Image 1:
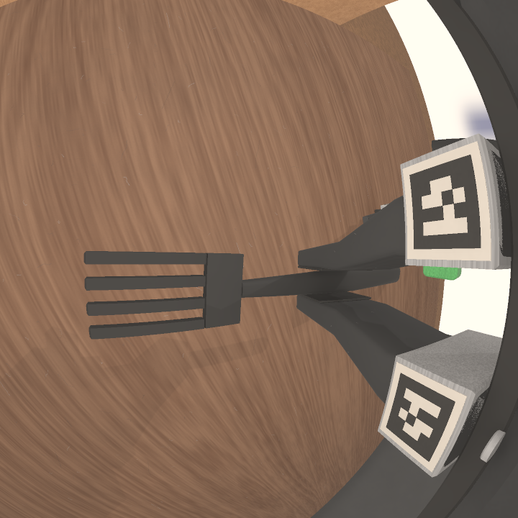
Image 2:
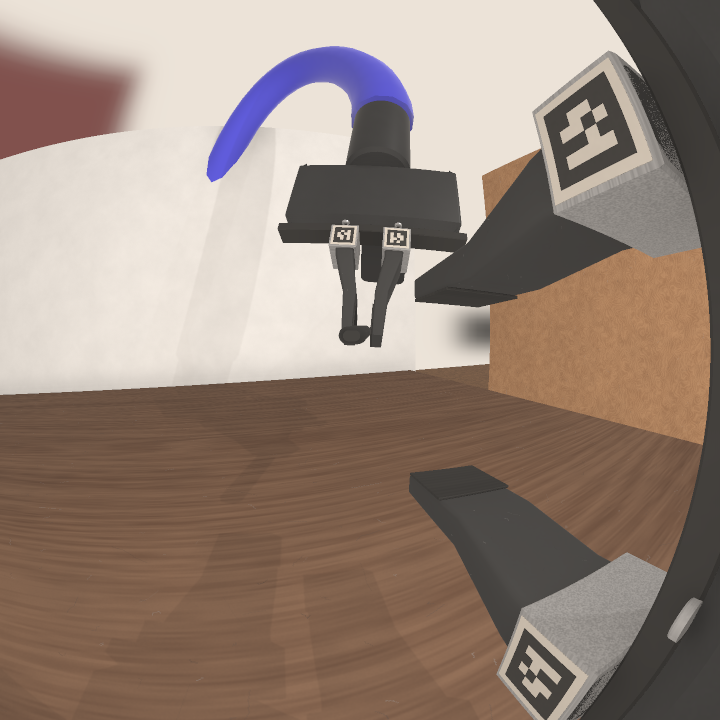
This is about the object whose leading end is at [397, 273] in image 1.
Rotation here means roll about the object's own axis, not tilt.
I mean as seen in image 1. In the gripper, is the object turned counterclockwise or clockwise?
Clockwise
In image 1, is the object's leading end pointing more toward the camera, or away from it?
Away
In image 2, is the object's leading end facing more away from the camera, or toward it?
Toward
